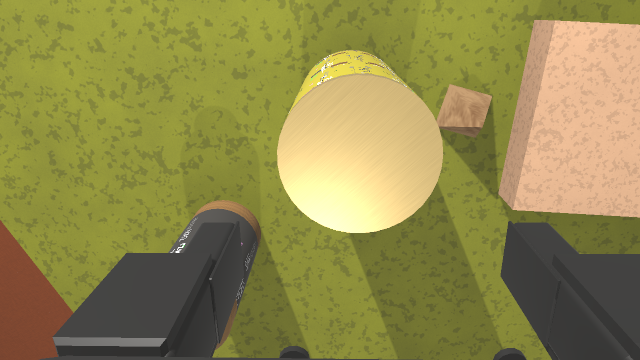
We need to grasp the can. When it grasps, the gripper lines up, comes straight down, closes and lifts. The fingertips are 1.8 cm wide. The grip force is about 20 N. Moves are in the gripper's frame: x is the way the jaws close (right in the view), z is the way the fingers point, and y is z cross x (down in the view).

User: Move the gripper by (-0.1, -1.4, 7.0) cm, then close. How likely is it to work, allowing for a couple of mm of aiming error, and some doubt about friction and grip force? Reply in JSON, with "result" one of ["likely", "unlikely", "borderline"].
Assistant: {"result": "likely"}

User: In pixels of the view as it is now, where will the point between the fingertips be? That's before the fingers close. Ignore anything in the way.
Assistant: (358, 138)

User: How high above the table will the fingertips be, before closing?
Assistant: 10.5 cm
